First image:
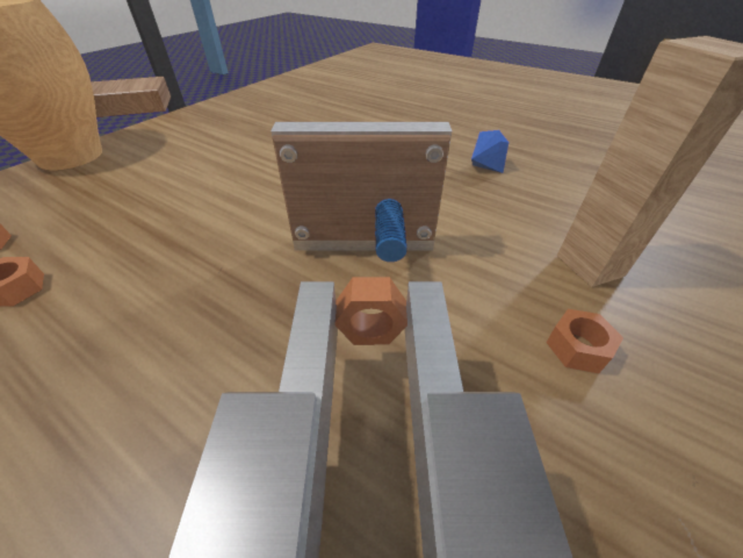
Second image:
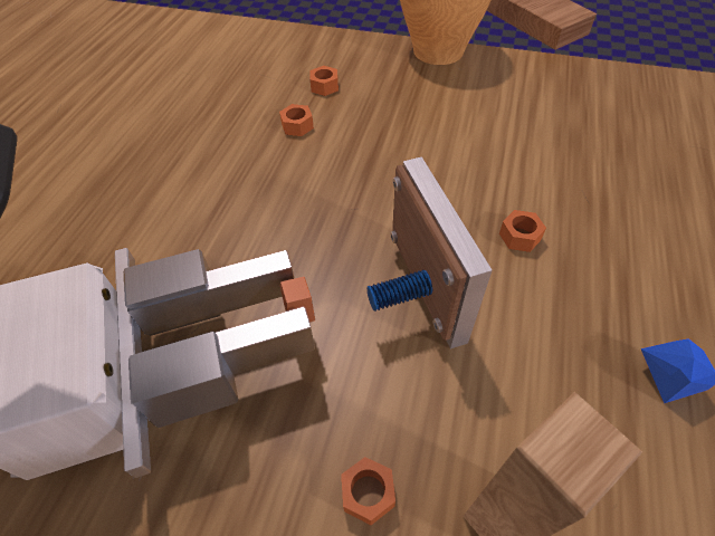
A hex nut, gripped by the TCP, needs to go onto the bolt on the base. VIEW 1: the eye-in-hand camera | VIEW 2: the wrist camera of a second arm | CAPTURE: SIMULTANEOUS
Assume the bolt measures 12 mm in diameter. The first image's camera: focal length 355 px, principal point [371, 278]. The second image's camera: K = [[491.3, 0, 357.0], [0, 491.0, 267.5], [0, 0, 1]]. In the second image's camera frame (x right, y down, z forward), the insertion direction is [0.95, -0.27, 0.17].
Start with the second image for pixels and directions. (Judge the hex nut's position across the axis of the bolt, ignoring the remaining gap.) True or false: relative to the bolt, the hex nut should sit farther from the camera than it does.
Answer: False
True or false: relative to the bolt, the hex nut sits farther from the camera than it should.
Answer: True
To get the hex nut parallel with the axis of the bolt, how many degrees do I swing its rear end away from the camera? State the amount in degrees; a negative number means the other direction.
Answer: 3
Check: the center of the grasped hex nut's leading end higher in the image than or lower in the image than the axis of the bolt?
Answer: higher
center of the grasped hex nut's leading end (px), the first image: [371, 299]
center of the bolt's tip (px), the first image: [391, 251]
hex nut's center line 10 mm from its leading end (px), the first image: [371, 323]
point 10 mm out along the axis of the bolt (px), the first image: [392, 269]
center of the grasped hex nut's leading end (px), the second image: [308, 299]
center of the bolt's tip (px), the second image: [370, 298]
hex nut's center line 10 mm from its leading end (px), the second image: [286, 305]
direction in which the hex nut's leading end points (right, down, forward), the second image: [0.95, -0.23, 0.22]
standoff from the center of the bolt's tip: 25.7 mm
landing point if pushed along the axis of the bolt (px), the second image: [365, 283]
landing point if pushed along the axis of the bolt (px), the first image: [371, 247]
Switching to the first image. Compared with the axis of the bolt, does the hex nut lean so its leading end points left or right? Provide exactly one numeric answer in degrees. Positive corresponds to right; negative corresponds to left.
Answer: 0
